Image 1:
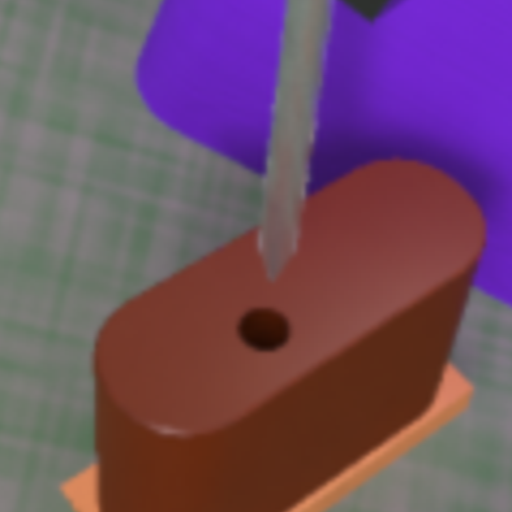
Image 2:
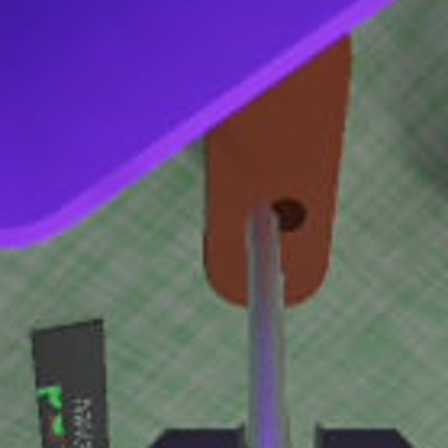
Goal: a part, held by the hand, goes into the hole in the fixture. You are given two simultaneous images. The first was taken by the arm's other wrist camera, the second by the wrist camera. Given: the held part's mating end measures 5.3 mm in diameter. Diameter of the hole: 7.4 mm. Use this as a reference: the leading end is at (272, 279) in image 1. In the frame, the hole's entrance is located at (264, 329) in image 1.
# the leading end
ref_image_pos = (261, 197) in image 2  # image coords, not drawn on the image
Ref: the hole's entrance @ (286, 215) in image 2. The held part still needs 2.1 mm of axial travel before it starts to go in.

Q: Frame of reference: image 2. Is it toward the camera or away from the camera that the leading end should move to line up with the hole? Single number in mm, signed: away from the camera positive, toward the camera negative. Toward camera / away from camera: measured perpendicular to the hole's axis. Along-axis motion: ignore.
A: 5.5

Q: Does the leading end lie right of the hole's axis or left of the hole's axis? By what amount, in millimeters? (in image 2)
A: Left, 4.2 mm

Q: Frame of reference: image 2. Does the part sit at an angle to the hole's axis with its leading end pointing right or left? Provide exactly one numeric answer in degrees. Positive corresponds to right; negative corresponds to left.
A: 0
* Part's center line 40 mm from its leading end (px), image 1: (301, 70)
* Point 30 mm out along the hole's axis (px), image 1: (284, 183)
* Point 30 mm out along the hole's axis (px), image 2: (293, 320)
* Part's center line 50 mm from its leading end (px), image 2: (268, 399)
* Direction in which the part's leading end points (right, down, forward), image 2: [-0.03, -0.57, 0.82]
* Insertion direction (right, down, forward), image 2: [-0.03, -0.57, 0.82]
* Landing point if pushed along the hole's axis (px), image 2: (261, 191)
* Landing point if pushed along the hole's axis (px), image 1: (270, 289)
